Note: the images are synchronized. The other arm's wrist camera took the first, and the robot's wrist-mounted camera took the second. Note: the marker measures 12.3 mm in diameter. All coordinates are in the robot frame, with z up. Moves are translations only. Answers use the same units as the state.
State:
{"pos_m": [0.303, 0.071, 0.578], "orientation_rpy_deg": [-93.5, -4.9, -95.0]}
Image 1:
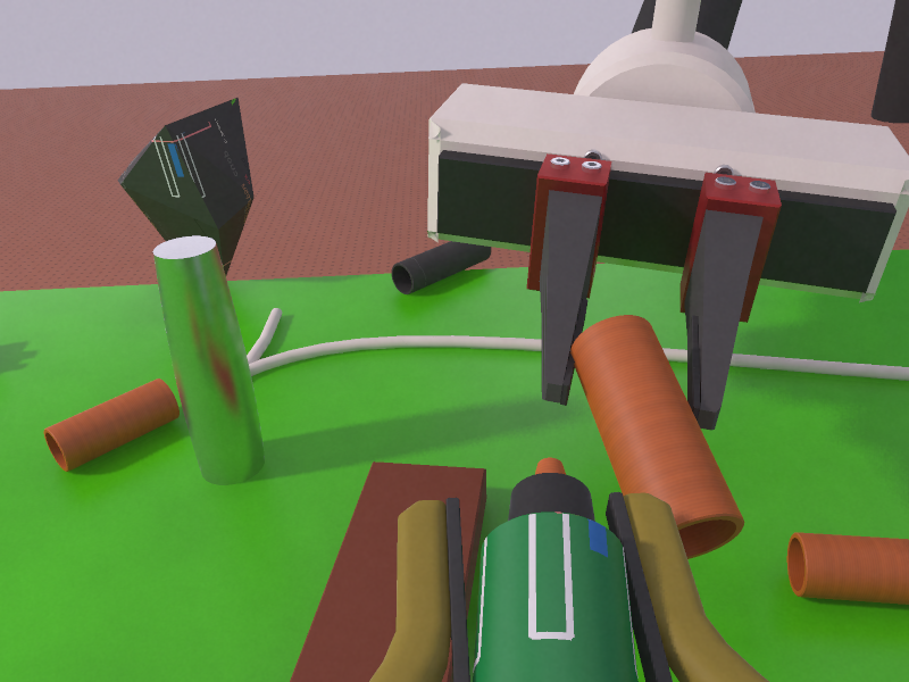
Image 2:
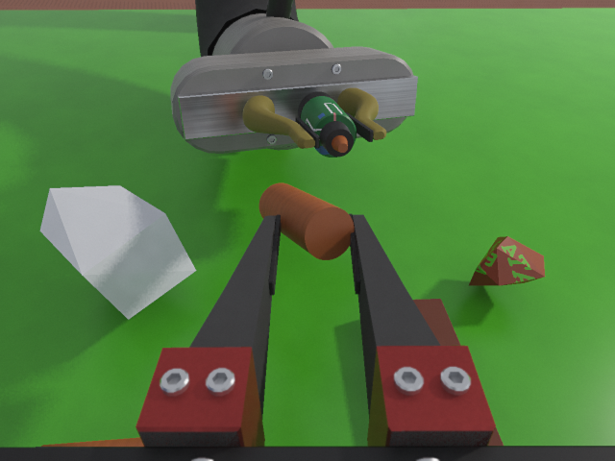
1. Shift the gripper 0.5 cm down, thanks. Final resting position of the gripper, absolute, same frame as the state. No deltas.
[0.303, 0.071, 0.573]
